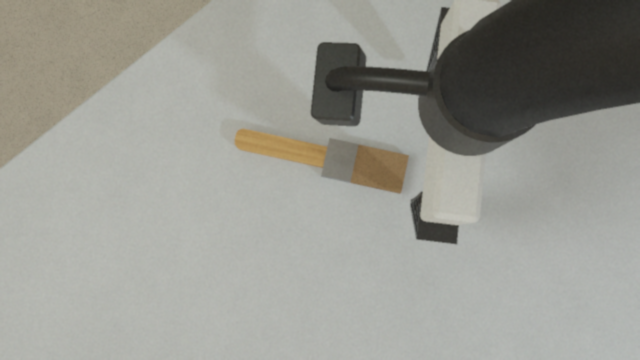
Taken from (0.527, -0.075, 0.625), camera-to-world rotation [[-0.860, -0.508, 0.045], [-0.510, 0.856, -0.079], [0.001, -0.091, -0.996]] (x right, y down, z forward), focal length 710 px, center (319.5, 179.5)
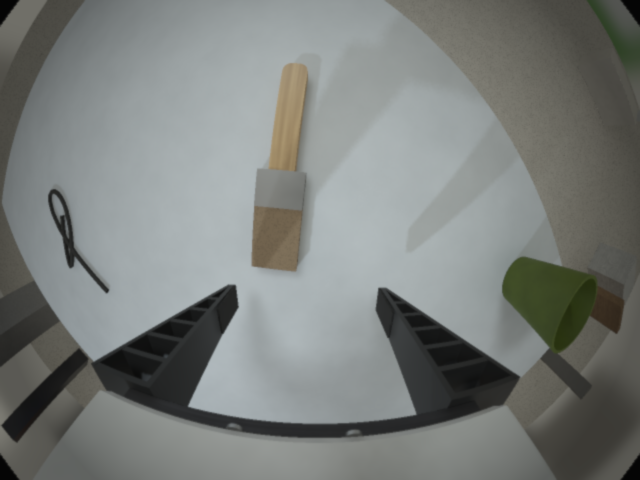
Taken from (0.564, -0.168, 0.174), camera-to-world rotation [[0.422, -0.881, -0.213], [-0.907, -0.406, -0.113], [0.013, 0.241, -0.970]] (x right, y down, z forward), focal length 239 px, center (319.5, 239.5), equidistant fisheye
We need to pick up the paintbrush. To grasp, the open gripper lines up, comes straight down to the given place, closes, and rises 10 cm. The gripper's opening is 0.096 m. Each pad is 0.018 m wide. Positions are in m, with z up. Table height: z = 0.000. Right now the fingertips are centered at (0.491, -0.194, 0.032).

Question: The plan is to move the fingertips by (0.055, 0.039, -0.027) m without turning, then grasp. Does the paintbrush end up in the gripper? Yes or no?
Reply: Yes
